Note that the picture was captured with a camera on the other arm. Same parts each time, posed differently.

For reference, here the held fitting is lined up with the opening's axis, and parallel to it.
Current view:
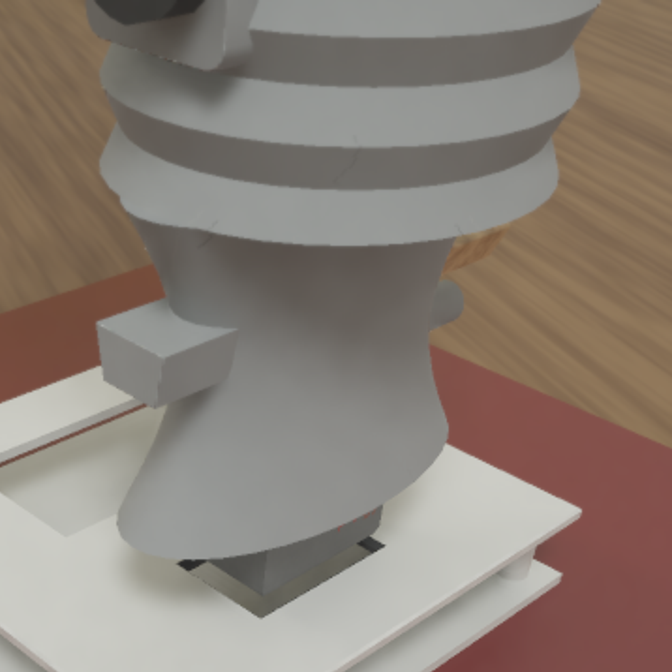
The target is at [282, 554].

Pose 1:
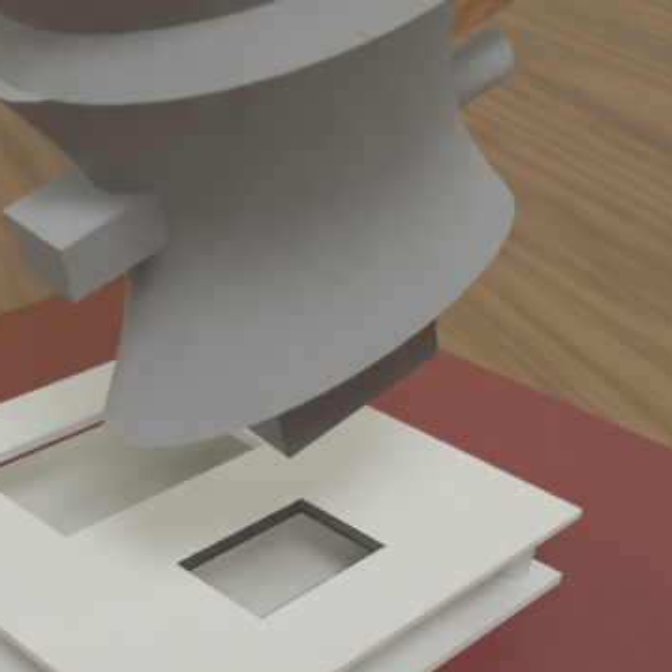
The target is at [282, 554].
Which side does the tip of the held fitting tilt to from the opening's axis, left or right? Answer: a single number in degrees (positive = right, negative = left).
13

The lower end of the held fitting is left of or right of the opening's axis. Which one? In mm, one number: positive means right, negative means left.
2.7
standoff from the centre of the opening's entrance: 27.2 mm

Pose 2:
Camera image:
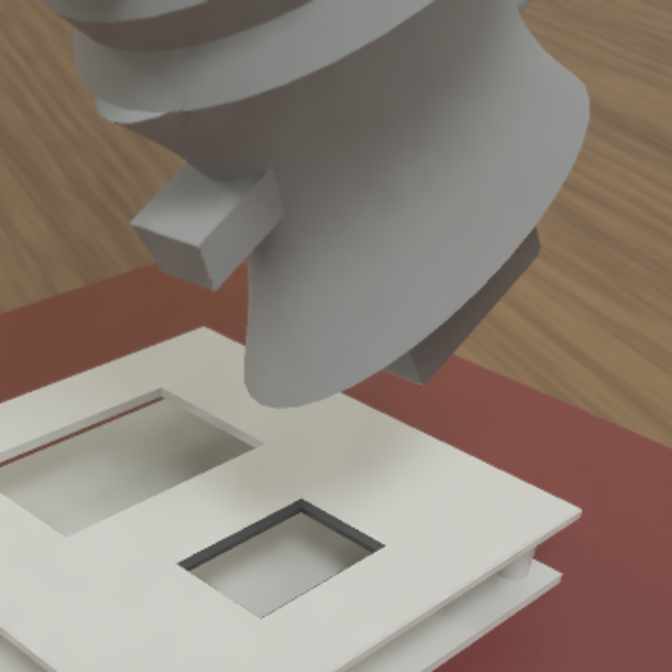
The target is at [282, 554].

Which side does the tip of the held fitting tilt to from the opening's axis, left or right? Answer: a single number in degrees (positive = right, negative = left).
22

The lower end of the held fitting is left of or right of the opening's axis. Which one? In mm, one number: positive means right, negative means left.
15.1
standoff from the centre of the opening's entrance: 32.3 mm

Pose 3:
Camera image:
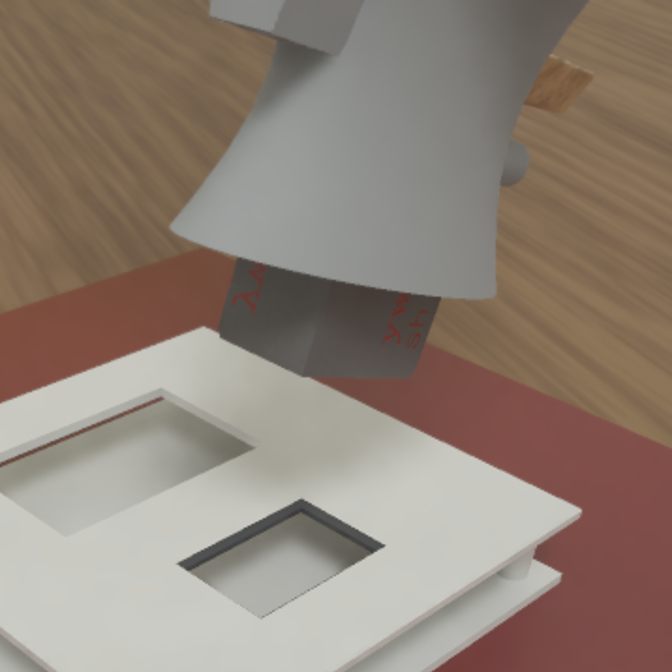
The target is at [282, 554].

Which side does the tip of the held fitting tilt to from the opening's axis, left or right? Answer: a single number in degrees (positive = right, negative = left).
-11

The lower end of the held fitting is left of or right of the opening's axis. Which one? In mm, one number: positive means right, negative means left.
1.2
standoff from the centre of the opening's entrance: 27.9 mm

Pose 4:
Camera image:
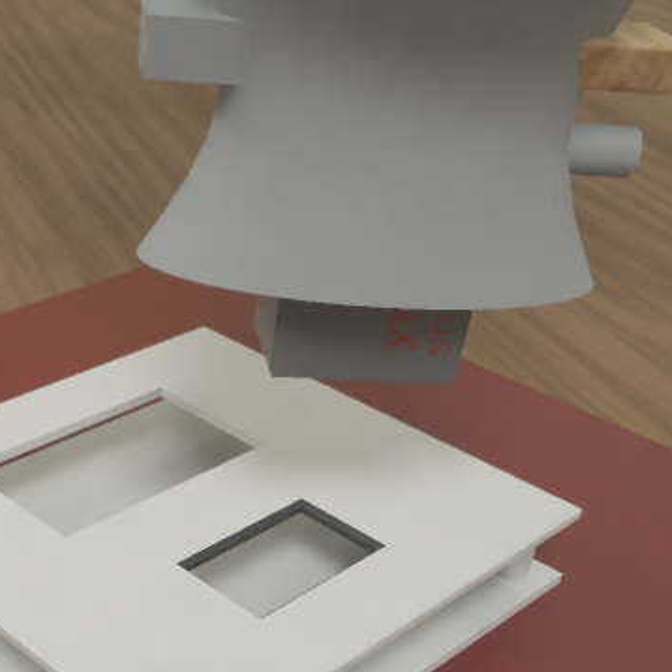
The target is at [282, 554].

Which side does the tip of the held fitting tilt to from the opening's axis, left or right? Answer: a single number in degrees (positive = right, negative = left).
-2

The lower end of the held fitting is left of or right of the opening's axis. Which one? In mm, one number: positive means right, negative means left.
5.4
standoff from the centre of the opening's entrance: 26.1 mm

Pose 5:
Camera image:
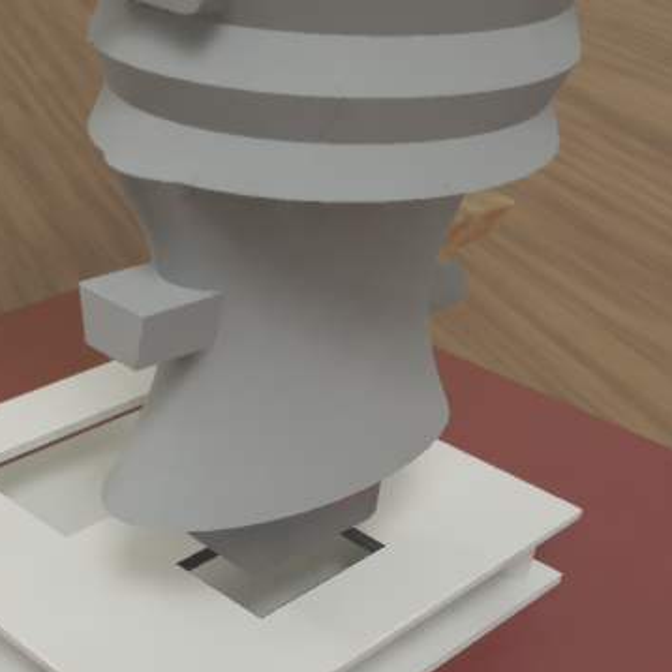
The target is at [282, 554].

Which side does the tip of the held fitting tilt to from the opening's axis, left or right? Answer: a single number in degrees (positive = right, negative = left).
0

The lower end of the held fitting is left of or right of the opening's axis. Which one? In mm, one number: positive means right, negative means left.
-1.2
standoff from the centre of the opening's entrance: 5.7 mm

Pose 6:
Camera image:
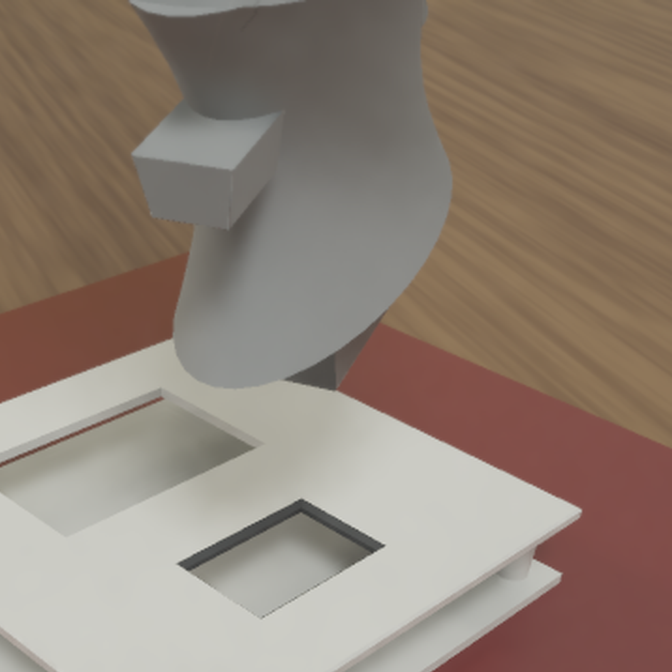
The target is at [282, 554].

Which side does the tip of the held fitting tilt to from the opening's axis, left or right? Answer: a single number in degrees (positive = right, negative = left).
8

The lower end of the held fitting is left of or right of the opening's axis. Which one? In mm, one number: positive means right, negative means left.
1.4
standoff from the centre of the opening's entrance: 28.7 mm

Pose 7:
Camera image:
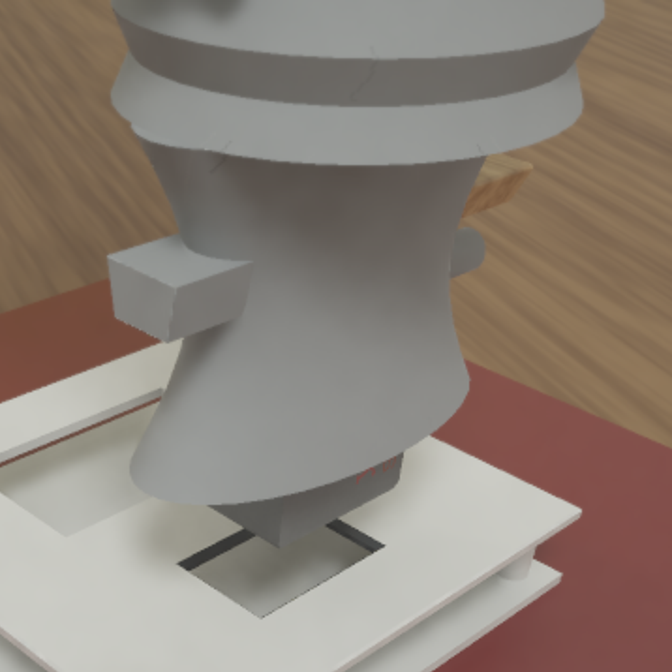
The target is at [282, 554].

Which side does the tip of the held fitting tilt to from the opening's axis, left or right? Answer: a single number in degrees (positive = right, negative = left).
1

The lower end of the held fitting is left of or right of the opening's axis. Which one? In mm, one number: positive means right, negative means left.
1.5
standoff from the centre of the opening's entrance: 8.6 mm
